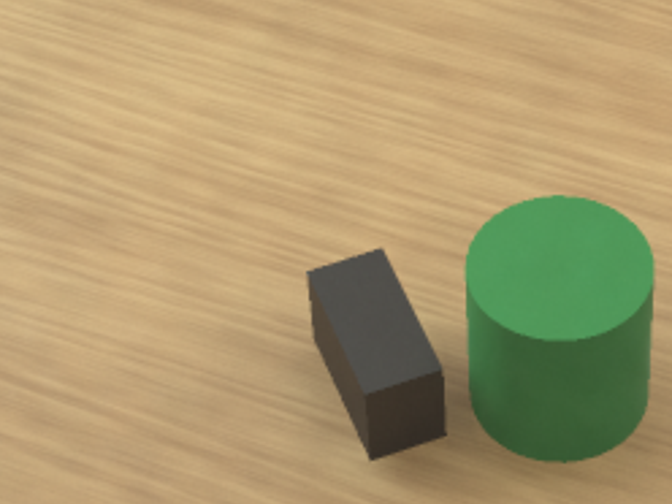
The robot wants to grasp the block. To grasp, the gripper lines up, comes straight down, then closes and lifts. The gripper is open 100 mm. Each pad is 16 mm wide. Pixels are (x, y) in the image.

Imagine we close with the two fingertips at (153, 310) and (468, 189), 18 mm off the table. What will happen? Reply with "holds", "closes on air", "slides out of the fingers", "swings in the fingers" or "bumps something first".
closes on air
